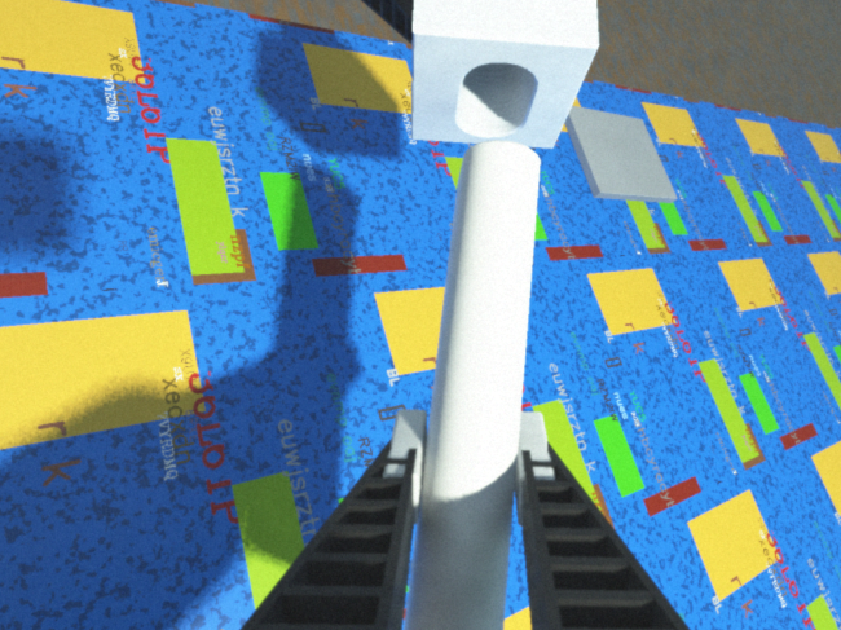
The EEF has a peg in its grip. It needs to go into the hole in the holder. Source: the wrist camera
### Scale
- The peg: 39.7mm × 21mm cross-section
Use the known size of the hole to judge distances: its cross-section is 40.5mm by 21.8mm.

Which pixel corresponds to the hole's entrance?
(494,103)

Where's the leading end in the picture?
(497,171)

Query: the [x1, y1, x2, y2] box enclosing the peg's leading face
[462, 140, 535, 197]

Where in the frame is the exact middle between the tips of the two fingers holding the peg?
(469,432)

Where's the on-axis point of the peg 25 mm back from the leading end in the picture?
(488,253)

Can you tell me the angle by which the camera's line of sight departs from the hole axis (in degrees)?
57

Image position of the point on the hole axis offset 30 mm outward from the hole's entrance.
(494,190)

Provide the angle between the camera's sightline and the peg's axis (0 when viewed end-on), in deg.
64

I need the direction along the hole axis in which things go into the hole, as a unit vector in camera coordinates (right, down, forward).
[0.02, -0.95, 0.32]

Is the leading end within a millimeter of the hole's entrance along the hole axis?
no

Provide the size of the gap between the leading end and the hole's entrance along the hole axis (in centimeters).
2.75

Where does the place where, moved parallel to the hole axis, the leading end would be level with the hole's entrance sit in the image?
(497,89)

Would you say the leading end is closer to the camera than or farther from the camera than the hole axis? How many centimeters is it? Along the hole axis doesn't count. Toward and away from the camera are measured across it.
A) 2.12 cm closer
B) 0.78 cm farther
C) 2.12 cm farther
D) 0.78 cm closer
D

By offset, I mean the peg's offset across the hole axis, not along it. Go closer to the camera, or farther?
Farther.

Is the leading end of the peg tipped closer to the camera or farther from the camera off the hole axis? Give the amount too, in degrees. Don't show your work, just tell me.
1° closer

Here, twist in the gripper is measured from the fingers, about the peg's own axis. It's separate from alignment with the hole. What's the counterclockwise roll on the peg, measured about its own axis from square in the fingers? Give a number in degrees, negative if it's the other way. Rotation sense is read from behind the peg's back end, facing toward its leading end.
-6

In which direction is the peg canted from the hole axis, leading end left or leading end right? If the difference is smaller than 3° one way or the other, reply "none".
right

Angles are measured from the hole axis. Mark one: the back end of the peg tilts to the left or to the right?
left
